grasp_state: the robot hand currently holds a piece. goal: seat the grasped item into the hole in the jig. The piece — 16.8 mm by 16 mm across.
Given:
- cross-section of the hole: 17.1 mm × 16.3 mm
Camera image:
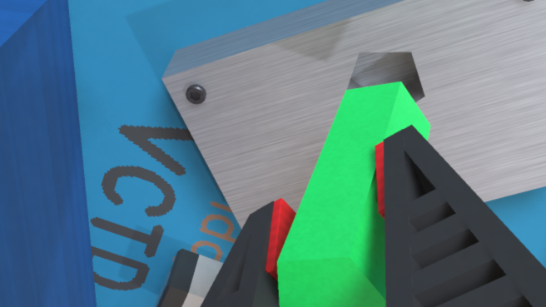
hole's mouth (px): [384, 84]
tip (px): [383, 119]
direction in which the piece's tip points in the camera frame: [0.21, -0.63, 0.75]
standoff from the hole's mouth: 20.0 mm
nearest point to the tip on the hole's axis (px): [387, 132]
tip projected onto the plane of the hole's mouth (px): [380, 72]
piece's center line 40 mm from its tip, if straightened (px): [389, 257]

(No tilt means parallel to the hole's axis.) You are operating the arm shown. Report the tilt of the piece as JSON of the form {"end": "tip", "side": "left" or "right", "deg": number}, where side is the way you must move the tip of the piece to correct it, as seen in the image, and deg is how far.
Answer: {"end": "tip", "side": "left", "deg": 11}

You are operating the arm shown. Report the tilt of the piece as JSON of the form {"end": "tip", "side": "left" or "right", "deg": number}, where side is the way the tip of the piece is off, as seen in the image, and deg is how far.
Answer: {"end": "tip", "side": "right", "deg": 11}

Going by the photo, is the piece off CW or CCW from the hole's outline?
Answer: It's off 15° CCW.

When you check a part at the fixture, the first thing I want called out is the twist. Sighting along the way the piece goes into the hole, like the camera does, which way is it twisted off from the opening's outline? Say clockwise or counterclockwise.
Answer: counterclockwise

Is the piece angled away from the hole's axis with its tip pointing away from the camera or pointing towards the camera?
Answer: towards

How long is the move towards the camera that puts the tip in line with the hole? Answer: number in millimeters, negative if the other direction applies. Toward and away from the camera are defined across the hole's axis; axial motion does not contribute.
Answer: -2.9
